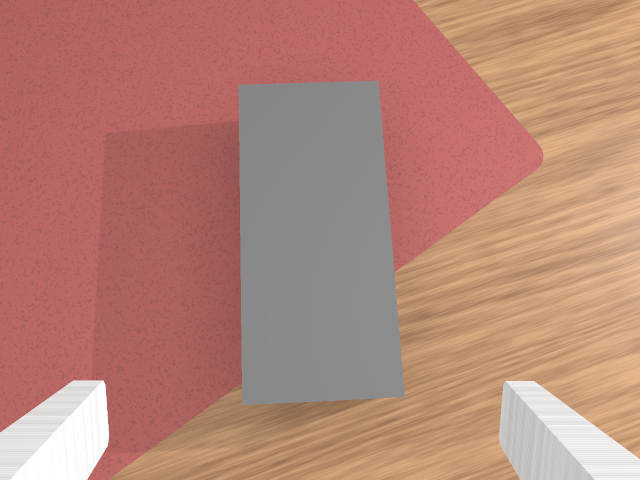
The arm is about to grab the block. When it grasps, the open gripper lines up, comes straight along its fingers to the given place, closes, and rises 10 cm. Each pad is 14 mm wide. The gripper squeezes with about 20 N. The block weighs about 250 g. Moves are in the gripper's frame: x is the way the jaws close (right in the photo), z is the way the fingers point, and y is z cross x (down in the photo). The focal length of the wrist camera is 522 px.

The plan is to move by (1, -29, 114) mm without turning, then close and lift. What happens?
The fingers miss it, and close on air.
